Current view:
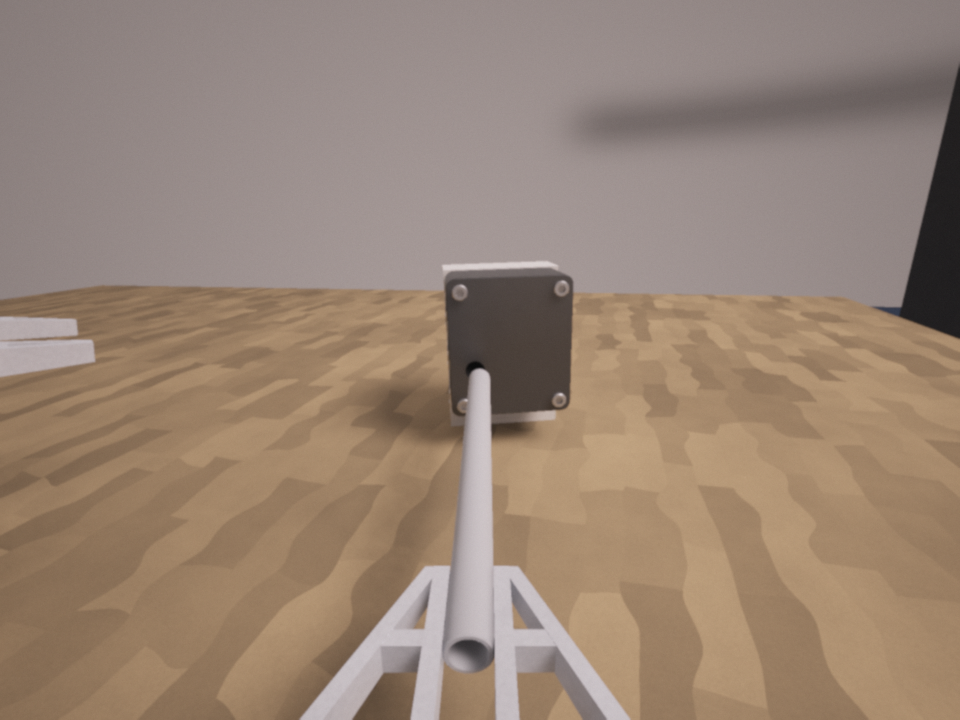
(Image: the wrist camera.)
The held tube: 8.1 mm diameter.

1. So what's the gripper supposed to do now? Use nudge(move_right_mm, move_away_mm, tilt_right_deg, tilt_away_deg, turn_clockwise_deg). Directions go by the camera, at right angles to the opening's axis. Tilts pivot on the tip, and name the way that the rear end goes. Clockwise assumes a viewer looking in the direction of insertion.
nudge(-0.9, -0.2, 6, 0, 0)
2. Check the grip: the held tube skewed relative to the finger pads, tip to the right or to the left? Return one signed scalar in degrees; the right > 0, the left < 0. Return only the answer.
0
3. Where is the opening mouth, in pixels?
[475, 370]
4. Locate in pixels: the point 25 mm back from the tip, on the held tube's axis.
[478, 404]
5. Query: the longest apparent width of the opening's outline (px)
20
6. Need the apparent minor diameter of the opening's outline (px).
19
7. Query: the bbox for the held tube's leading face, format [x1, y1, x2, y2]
[469, 369, 489, 388]
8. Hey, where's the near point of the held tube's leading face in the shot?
[477, 369]
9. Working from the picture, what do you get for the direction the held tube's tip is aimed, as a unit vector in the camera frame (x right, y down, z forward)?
[0.00, -0.31, 0.95]
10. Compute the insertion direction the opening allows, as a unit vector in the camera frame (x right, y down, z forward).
[-0.10, -0.29, 0.95]
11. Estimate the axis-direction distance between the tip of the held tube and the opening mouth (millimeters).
10.3
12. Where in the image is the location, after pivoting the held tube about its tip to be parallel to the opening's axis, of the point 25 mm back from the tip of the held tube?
[485, 402]
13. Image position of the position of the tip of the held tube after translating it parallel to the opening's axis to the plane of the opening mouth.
[477, 370]
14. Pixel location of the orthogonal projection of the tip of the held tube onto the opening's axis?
[477, 378]
